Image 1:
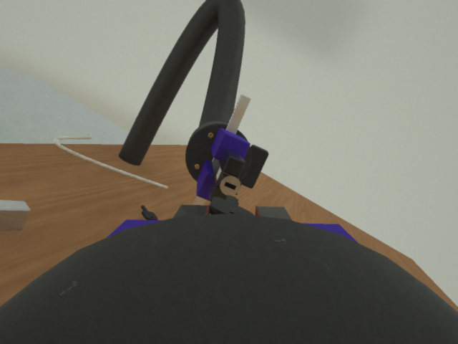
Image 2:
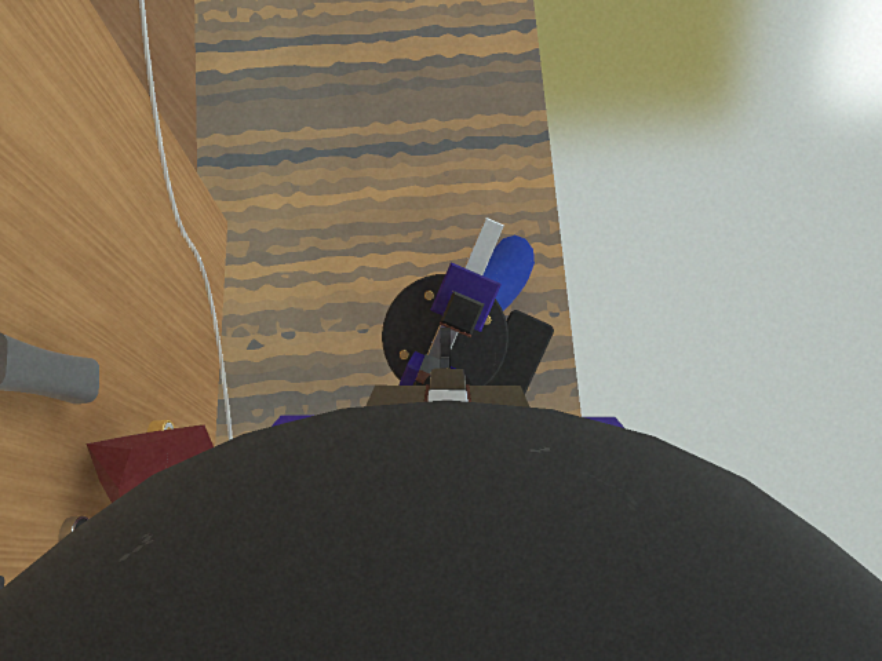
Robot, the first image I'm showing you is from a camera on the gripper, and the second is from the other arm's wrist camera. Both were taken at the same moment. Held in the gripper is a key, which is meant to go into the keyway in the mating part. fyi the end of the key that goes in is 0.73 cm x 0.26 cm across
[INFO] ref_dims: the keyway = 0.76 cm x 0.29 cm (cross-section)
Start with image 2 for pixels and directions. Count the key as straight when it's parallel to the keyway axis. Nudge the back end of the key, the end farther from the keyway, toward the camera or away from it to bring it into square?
Toward the camera

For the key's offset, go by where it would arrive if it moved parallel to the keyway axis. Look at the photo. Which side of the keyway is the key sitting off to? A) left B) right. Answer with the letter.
A

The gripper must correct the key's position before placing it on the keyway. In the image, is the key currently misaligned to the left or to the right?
To the left

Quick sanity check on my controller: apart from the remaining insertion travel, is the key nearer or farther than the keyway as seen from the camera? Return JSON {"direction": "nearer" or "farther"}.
{"direction": "farther"}

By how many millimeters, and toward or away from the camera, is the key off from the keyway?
1.0 mm away from the camera.
